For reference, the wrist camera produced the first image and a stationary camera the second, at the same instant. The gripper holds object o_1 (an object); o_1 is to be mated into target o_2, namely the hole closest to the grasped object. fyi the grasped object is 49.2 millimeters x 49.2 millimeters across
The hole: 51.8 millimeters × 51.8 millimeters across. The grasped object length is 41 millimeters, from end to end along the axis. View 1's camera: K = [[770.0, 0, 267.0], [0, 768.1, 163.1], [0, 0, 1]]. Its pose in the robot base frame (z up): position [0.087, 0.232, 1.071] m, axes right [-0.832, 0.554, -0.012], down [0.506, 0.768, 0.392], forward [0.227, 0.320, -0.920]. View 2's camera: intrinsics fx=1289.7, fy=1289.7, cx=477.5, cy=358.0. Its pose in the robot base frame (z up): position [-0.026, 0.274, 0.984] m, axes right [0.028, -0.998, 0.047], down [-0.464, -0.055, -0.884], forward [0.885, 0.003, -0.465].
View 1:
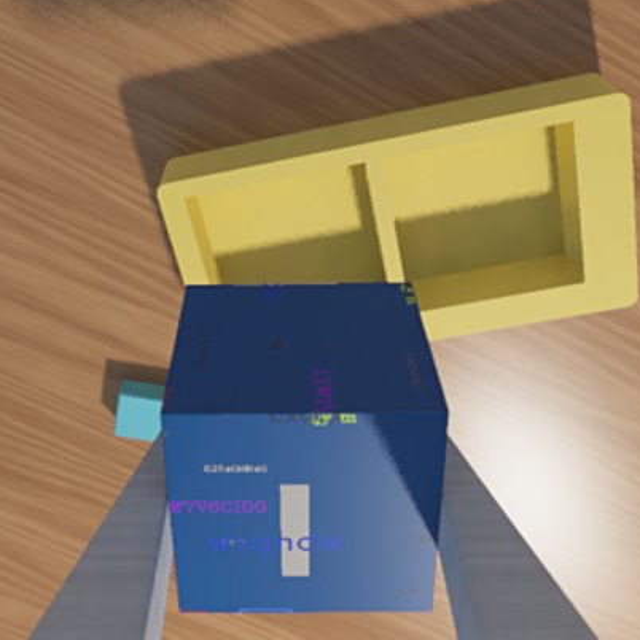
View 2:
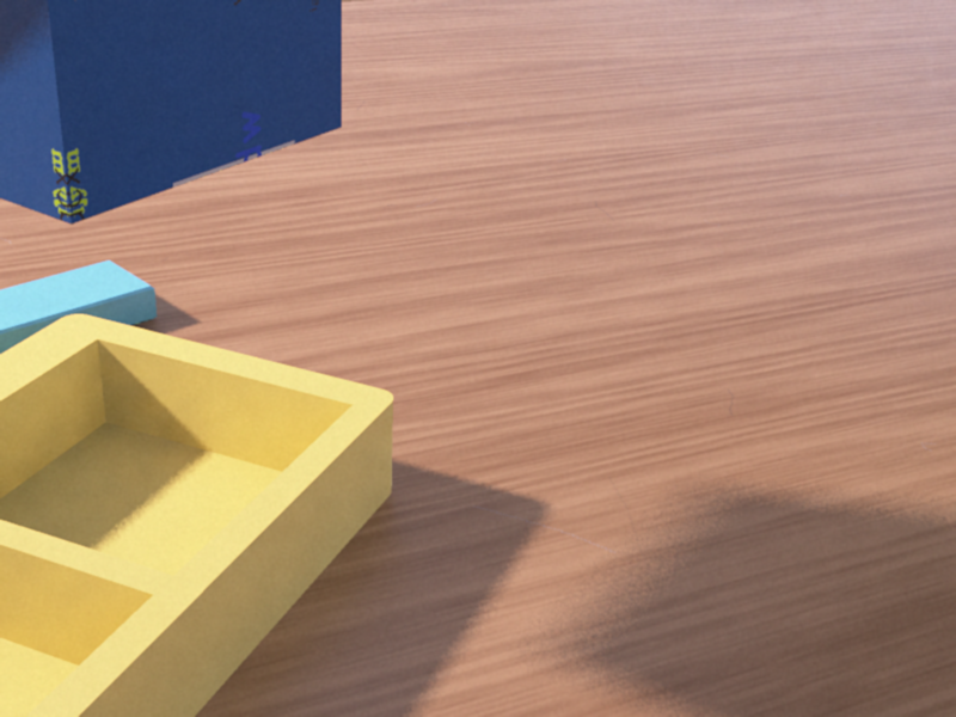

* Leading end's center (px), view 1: [298, 373]
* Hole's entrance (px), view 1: [292, 259]
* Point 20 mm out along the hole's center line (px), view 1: [294, 297]
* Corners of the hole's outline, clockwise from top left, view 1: [183, 198], [365, 162], [394, 316], [227, 346]
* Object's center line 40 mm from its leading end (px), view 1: [304, 513]
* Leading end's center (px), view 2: [92, 131]
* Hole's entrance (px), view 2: [129, 439]
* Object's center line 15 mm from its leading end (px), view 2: [81, 23]
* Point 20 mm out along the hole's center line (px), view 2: [119, 326]
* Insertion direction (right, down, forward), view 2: [-0.05, 0.88, 0.47]
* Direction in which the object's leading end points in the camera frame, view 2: [-0.05, 0.88, 0.47]
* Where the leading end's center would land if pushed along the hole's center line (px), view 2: [121, 438]
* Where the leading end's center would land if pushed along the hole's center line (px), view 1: [294, 263]

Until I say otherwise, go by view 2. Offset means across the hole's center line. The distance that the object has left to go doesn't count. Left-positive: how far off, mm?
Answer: 1 mm

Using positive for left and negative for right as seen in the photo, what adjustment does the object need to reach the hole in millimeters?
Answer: -1 mm

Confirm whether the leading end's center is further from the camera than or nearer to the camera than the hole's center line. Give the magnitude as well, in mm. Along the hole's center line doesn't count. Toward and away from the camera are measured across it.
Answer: Further, 1 mm

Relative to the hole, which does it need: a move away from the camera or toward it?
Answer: toward

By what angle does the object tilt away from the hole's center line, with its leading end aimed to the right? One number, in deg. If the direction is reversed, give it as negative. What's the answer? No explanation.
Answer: 0

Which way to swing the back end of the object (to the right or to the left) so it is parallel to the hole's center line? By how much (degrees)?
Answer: 0°

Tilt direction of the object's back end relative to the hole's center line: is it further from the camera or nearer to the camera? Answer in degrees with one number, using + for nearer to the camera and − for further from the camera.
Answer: 0

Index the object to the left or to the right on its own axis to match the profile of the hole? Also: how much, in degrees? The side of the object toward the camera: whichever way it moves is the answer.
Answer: Right, 11°

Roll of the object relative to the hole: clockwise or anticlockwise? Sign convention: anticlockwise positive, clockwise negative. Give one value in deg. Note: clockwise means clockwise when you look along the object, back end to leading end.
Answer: -11

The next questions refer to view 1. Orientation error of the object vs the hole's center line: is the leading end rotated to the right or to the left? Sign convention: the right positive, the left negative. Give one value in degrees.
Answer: 0

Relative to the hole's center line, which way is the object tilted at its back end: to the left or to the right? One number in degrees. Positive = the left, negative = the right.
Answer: 0
